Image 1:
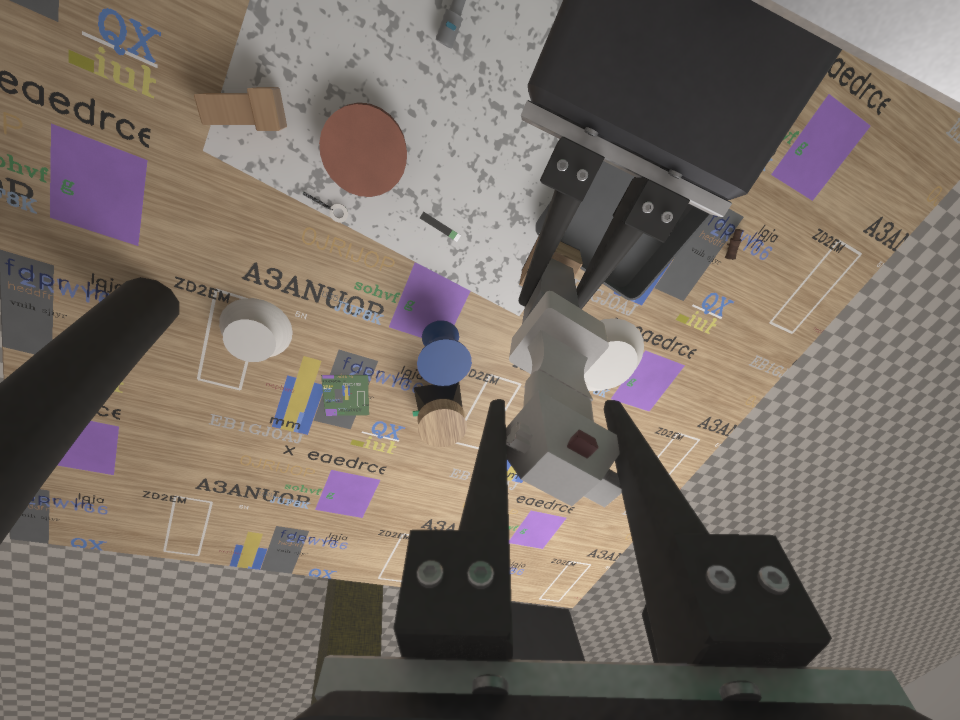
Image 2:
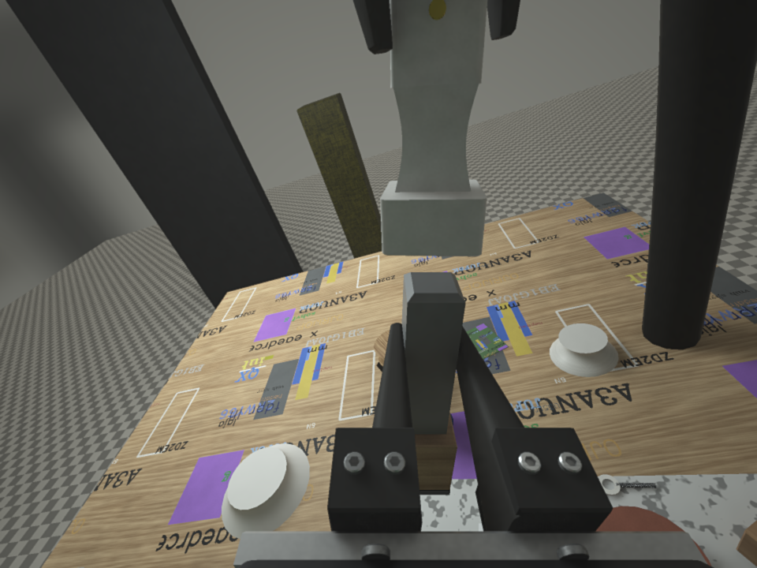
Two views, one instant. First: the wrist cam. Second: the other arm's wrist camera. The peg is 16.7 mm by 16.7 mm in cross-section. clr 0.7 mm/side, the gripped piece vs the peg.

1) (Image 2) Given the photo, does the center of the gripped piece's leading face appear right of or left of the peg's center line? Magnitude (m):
Left, 0.0016 m
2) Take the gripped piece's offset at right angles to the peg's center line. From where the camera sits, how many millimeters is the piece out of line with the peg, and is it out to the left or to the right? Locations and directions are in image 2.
1.6 mm, to the left
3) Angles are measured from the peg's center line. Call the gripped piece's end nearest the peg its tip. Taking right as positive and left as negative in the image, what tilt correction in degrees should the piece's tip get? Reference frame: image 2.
-3°
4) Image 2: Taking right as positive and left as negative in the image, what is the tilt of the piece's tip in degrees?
3°
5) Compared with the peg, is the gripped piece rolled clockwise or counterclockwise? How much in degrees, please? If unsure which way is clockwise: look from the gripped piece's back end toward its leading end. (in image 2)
Clockwise, 7°
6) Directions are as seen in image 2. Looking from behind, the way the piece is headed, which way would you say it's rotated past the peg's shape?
Clockwise.
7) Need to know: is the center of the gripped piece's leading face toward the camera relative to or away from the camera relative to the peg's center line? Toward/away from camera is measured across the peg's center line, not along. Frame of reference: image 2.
Toward
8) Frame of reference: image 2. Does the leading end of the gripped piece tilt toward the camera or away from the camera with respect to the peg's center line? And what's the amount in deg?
Toward, 4°
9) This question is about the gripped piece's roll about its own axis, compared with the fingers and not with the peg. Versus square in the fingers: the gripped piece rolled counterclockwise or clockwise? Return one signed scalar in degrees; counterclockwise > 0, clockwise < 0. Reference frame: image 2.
-31
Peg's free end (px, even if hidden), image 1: (549, 319)
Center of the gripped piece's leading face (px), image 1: (557, 332)
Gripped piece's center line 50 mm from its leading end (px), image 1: (559, 421)
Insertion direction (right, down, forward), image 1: [0.14, -0.45, 0.88]
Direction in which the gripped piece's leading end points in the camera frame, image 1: [0.13, -0.53, 0.84]
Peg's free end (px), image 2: (433, 282)
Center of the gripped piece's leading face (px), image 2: (431, 239)
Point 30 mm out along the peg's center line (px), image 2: (442, 182)
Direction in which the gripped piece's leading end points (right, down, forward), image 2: [0.04, 0.90, 0.44]
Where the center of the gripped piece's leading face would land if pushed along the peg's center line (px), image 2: (427, 285)
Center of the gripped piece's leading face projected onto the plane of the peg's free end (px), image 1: (556, 317)
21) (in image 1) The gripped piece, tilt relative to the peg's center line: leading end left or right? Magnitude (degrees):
0°
